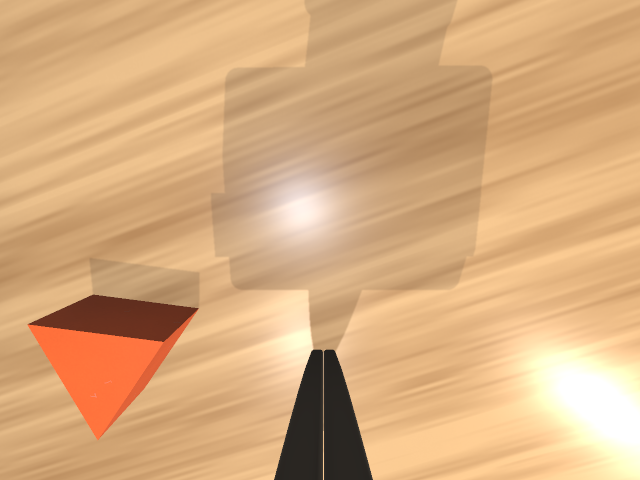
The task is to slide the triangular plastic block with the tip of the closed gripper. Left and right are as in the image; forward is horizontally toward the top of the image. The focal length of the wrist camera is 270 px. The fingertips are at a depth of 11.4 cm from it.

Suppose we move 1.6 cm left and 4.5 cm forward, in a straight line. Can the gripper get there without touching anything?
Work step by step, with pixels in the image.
Path of the gripper's tip: [323, 359] to [282, 255]
Height above the table: 0.7 cm to 0.7 cm
Nothing is in the way.
Answer: Yes
